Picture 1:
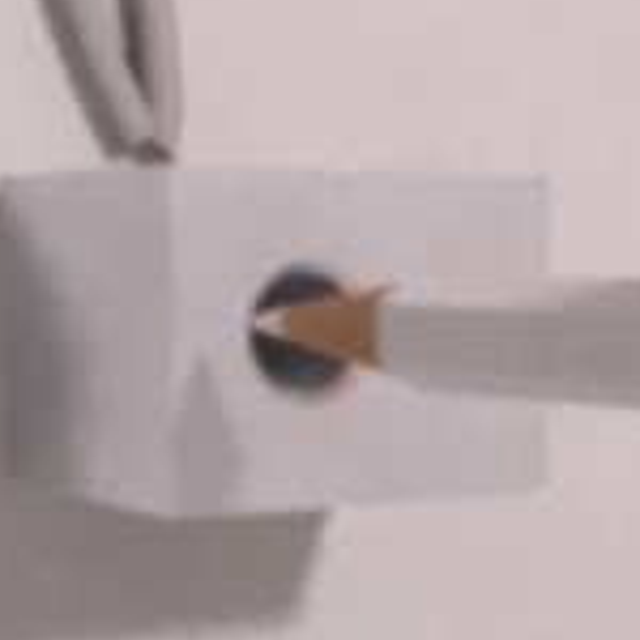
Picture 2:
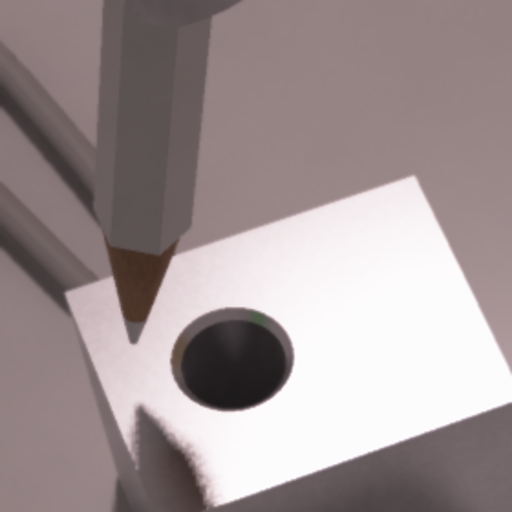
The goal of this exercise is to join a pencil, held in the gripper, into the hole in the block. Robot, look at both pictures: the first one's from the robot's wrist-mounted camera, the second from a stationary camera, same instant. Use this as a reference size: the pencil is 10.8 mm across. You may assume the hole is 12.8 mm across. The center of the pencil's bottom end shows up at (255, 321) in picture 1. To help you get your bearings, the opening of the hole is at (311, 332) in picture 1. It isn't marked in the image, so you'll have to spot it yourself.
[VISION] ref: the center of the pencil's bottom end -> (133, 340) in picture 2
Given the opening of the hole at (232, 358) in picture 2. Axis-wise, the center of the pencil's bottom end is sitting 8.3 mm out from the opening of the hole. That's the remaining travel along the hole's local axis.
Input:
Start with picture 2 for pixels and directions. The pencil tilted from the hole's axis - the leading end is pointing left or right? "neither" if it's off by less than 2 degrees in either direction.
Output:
Left

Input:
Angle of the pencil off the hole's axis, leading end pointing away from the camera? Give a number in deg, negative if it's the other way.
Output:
-1.2

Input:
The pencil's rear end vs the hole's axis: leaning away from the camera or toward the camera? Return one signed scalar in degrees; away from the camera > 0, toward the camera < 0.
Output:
1.2
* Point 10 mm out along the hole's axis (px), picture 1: (360, 336)
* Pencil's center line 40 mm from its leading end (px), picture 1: (549, 338)
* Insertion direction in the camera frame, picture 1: [-0.58, -0.06, 0.81]
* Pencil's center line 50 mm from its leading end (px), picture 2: (154, 54)
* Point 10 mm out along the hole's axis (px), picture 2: (223, 313)
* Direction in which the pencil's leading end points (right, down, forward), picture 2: [-0.21, 0.50, 0.84]
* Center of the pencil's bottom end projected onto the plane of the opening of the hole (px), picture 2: (143, 377)
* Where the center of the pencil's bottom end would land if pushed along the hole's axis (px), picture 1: (216, 318)
